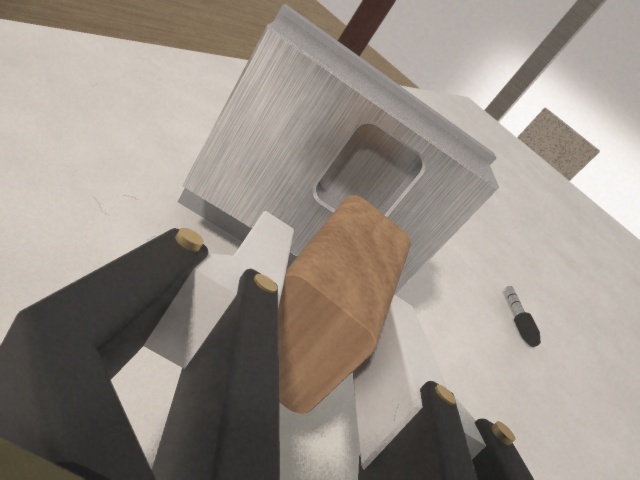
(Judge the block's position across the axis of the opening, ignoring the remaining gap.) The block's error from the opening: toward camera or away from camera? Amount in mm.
Away from camera, 15.7 mm.

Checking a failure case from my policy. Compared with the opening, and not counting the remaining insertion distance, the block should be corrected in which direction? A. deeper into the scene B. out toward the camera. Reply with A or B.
B

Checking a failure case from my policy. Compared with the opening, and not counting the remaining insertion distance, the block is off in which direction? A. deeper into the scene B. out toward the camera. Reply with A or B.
A

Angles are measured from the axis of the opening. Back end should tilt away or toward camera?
away

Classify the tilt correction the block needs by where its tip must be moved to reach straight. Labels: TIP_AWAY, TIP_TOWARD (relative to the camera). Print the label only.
TIP_TOWARD

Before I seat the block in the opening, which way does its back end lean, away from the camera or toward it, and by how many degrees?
Toward the camera, by 5 degrees.

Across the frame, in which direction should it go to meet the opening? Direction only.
right

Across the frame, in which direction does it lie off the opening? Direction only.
left

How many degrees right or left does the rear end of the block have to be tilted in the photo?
10° right.
